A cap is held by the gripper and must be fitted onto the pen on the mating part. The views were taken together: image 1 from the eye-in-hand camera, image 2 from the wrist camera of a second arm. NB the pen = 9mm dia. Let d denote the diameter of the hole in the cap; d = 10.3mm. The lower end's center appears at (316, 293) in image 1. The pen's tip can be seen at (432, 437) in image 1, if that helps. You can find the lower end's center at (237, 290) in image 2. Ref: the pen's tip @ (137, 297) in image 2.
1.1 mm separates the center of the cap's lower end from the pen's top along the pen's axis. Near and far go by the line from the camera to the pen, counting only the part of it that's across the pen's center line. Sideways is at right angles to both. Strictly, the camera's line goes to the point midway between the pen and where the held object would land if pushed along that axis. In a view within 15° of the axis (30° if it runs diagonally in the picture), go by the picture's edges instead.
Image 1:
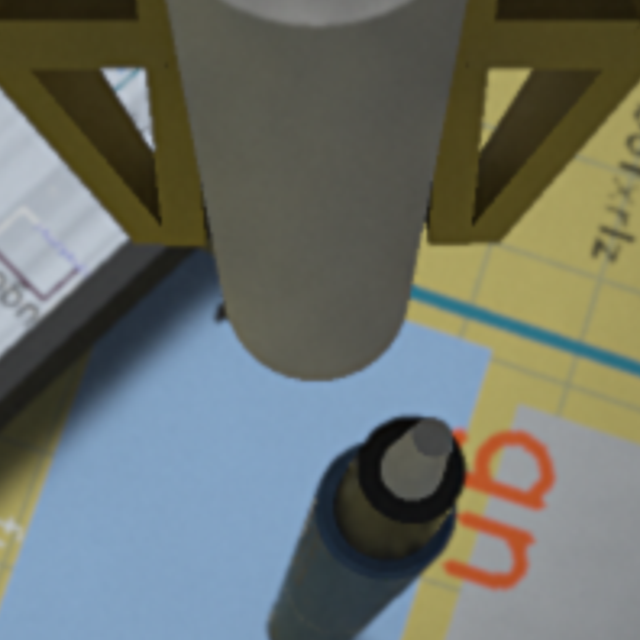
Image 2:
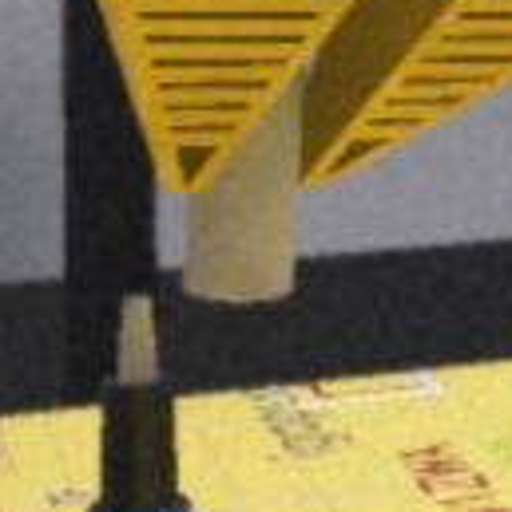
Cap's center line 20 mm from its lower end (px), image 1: (316, 157)
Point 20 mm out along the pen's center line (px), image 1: (493, 344)
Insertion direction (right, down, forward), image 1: [-0.07, 0.13, 0.99]
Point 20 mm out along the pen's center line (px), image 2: (135, 127)
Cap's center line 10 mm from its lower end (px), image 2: (242, 205)
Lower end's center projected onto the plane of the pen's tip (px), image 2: (237, 300)
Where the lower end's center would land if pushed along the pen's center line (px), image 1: (315, 299)

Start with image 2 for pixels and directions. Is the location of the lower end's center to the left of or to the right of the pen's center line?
Right

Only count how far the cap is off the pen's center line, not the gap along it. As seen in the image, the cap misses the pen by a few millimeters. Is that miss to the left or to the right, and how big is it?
To the right, 11.1 mm

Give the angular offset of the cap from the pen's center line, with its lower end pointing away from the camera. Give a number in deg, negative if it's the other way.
-1.5

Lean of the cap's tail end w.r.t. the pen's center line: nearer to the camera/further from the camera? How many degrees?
Further, 1.5°

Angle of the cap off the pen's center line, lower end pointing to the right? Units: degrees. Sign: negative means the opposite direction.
-4.1

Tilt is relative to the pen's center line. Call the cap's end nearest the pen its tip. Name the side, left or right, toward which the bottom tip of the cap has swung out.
left

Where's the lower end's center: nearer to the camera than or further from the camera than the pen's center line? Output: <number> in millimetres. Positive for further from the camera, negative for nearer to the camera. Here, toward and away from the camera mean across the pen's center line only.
-4.7

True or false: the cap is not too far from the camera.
True
